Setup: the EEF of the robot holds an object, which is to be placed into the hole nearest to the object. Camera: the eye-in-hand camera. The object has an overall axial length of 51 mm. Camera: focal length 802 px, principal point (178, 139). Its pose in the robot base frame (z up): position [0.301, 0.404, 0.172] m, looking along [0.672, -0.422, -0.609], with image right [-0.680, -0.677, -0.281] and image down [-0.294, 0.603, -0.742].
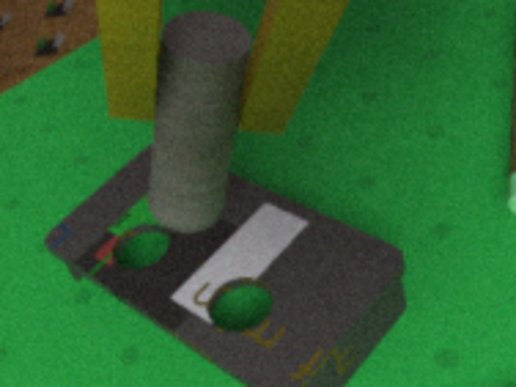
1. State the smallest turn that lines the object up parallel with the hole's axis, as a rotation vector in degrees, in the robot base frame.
[-12, 17, 0]
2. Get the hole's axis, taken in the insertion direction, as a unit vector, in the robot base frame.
[0.00, 0.00, -1.00]
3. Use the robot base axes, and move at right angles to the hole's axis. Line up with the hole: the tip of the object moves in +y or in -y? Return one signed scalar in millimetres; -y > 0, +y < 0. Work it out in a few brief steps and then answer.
Move right ≈ 3.9 mm, along [-0.52, -0.85, 0.00]
Move away from the camera ≈ 1.2 mm, along [0.85, -0.52, 0.00]
y: 3.9 × -0.85 + 1.2 × -0.52 = -3.9 mm
Final answer: 3.9
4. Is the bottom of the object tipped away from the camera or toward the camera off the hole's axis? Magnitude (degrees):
Away, 8 degrees
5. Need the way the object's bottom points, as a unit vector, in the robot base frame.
[0.29, 0.21, -0.93]
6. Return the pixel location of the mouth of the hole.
(239, 303)
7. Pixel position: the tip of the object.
(185, 203)
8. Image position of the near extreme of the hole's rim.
(249, 329)
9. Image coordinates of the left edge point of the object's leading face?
(149, 208)
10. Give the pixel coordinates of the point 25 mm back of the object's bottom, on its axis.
(194, 129)
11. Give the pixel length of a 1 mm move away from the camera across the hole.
2.7
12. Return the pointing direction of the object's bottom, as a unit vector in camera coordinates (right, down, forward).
[-0.08, 0.73, 0.67]
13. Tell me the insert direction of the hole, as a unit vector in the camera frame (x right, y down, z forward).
[0.28, 0.74, 0.61]
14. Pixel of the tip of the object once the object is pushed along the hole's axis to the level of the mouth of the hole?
(228, 311)
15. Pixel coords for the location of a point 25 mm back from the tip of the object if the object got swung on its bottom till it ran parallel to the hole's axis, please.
(155, 128)
